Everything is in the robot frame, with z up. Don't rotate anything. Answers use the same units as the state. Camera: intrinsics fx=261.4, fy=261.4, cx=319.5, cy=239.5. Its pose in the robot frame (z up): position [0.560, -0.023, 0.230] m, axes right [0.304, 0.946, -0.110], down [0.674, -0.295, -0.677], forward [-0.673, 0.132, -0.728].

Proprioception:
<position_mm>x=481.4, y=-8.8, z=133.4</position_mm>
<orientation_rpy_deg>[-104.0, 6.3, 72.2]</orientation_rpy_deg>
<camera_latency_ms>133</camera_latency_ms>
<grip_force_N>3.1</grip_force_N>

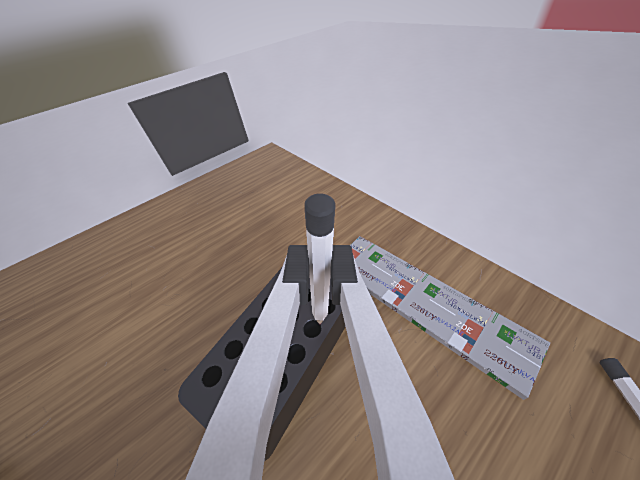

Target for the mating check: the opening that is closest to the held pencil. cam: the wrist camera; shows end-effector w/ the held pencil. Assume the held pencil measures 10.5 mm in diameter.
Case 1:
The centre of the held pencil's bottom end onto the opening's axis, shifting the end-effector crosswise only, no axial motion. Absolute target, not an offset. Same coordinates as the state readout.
x=479.5, y=-15.4, z=133.4
